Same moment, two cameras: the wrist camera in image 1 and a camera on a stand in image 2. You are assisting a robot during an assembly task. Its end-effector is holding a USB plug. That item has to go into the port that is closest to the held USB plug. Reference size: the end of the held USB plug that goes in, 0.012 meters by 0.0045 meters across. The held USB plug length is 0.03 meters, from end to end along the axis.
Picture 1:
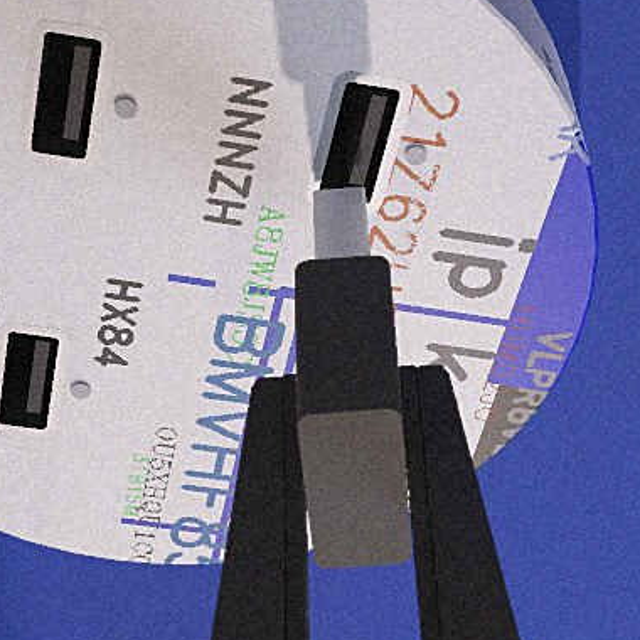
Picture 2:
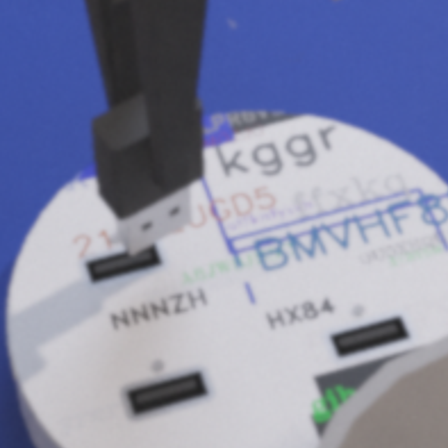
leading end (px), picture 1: (343, 242)
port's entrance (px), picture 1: (358, 144)
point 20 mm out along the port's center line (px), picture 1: (369, 282)
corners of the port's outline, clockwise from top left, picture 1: (346, 80), (401, 90), (369, 204), (317, 196)
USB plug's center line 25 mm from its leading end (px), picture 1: (354, 444)
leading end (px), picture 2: (154, 230)
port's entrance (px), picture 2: (123, 263)
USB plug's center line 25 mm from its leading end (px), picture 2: (148, 133)
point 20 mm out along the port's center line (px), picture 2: (114, 190)
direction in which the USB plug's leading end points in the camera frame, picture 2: [0.03, 0.64, 0.77]
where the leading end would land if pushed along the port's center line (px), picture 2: (157, 256)
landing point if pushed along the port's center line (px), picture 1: (340, 194)

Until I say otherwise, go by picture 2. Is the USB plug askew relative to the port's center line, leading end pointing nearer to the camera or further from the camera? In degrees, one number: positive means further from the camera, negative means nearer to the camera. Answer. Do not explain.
0

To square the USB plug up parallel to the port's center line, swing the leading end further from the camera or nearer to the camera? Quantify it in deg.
0°

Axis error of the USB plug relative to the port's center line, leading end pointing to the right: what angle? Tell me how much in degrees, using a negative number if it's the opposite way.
-1

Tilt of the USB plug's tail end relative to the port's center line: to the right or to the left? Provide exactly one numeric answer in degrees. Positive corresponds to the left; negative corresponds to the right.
-1

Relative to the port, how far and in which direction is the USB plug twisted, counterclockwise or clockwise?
It's twisted 17° counterclockwise.

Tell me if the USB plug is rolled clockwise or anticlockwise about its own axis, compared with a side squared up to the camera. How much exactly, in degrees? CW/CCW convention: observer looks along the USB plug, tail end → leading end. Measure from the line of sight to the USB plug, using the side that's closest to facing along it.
anticlockwise, 29°

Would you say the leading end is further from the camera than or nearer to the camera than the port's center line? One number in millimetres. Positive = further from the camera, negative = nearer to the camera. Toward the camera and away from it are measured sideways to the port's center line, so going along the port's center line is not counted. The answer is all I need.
0.6

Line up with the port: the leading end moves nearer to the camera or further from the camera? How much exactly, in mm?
nearer, 0.6 mm

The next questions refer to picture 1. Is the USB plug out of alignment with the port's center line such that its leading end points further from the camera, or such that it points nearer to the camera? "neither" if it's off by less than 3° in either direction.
neither

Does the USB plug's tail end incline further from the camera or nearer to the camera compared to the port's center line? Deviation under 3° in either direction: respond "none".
none
